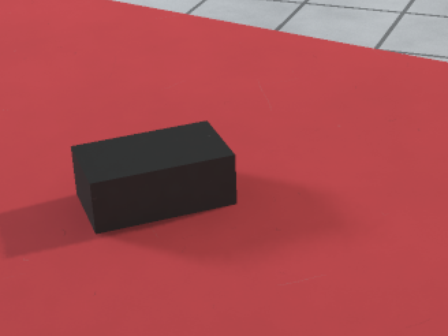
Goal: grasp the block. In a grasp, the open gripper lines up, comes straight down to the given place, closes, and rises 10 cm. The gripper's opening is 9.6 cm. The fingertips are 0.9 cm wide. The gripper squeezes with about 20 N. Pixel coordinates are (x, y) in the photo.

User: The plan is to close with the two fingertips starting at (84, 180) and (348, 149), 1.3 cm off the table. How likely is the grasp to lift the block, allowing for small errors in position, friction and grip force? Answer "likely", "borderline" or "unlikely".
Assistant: borderline
